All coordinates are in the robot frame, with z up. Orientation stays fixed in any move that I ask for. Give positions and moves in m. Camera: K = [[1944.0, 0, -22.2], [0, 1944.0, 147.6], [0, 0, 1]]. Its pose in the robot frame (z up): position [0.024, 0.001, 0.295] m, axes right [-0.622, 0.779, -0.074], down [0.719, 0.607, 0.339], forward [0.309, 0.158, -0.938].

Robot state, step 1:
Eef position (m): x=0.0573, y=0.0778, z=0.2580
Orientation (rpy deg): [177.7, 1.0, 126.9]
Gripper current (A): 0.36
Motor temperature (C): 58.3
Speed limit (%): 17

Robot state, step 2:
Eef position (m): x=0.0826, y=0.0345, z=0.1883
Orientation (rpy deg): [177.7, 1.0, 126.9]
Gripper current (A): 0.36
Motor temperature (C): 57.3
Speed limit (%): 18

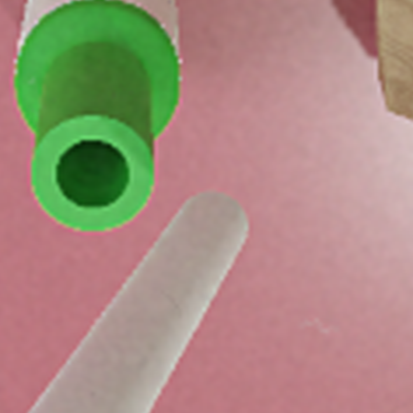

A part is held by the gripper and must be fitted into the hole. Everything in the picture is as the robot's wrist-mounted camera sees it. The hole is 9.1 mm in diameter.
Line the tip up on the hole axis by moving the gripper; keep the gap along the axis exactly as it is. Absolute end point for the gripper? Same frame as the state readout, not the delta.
x=0.0898, y=0.0221, z=0.1883
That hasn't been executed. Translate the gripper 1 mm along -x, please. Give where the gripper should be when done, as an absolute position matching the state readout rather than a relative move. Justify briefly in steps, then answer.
Now at x=0.0826, y=0.0345, z=0.1883
Move by x=-0.0010, y=0.0000, z=0.0000
x: 0.0826 - 0.0010 = 0.0816
y: 0.0345 + 0.0000 = 0.0345
z: 0.1883 + 0.0000 = 0.1883
=> x=0.0816, y=0.0345, z=0.1883
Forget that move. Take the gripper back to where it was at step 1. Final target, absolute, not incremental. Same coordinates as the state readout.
x=0.0573, y=0.0778, z=0.2580
